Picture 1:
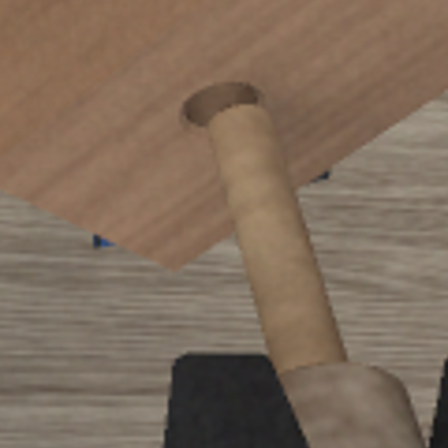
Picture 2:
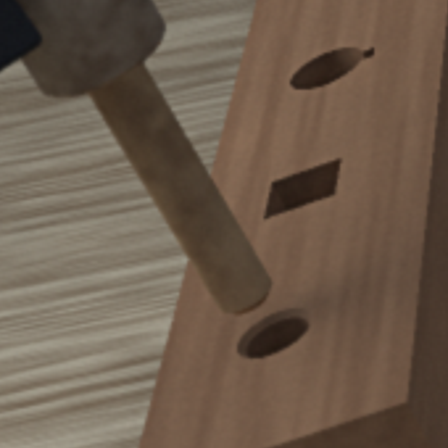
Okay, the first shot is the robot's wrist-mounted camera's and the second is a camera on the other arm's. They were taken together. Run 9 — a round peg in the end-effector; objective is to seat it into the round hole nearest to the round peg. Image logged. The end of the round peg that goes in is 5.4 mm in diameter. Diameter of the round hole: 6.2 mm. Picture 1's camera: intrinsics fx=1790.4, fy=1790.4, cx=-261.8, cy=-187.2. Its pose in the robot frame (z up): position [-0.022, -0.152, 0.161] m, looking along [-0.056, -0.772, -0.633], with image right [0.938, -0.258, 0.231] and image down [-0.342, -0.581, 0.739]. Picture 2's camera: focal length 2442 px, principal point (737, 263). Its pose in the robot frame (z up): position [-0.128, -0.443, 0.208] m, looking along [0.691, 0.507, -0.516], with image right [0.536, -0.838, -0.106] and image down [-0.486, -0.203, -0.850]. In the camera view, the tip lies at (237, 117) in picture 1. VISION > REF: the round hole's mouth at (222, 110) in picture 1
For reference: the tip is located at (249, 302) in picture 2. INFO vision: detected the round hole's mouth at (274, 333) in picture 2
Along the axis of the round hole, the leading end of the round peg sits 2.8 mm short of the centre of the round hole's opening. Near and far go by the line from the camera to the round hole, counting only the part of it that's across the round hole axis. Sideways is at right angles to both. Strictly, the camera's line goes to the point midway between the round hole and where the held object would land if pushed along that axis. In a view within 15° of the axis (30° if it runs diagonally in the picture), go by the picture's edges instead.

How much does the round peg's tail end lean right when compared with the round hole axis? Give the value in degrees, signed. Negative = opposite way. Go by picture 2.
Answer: -1.9
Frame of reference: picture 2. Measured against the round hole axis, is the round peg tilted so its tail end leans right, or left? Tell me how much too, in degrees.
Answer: left, 1.9 degrees
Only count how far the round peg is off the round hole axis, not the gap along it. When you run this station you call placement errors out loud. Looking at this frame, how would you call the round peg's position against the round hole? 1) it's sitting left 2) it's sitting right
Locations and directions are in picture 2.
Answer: 1
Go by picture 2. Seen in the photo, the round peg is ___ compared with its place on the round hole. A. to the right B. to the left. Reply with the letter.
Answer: B
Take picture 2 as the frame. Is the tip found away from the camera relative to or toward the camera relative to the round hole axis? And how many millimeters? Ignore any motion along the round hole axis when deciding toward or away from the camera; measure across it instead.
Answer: away, 2 mm
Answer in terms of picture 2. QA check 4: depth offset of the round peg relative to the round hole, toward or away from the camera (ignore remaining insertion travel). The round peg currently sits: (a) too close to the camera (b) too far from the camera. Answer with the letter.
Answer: b
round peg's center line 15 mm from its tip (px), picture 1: (282, 268)
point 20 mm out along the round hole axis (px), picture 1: (287, 312)
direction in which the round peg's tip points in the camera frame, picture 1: [-0.02, -0.65, 0.76]
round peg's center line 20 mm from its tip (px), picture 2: (142, 123)
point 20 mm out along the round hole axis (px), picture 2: (175, 152)
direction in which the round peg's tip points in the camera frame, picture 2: [0.36, 0.78, 0.51]
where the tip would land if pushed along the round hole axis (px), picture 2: (262, 326)
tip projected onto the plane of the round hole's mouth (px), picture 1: (229, 92)
